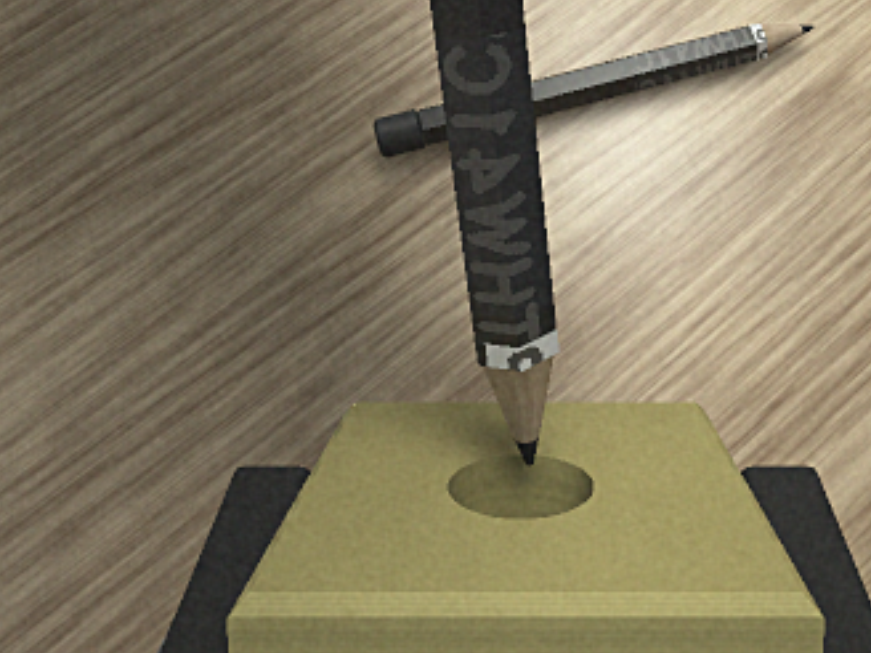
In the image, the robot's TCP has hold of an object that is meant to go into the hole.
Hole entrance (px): (520, 484)
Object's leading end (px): (529, 462)
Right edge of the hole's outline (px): (593, 484)
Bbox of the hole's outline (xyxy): [447, 455, 594, 518]
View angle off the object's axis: 53°

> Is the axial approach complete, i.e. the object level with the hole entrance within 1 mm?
Yes
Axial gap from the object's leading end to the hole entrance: 0.3 mm
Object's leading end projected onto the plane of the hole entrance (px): (529, 465)

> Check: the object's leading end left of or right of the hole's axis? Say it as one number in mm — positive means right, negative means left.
0.9

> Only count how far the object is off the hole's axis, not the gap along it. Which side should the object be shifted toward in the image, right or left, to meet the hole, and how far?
Left, 0.9 mm

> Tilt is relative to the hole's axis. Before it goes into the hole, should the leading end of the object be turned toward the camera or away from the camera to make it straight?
toward

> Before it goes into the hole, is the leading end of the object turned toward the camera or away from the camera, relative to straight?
away

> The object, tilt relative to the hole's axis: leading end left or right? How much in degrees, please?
Right, 6°

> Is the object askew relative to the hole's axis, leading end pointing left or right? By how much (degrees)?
Right, 6°

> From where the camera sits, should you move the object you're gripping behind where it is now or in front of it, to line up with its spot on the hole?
In front

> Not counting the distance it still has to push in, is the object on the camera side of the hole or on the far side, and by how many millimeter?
On the far side, 4.7 mm.
